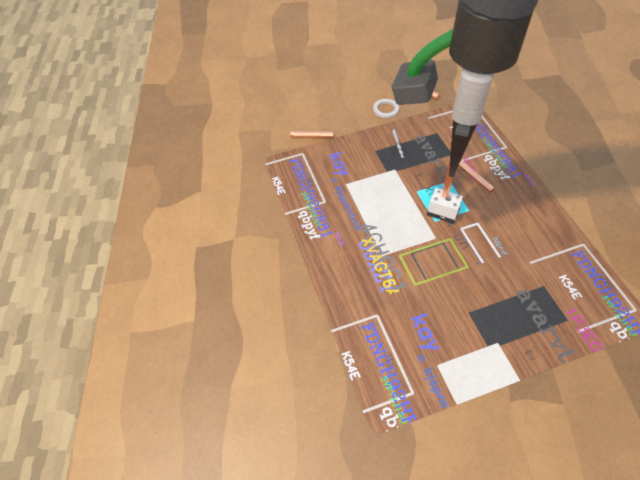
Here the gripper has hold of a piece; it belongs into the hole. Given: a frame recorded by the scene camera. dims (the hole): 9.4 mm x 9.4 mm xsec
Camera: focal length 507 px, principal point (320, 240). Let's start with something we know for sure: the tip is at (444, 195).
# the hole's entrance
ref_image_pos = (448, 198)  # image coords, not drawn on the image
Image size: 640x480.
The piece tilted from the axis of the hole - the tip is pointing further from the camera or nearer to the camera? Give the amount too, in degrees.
2° nearer
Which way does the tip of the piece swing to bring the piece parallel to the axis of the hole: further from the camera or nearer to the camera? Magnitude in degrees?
2° further
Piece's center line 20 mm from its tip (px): (447, 185)
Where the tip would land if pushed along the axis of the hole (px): (444, 196)
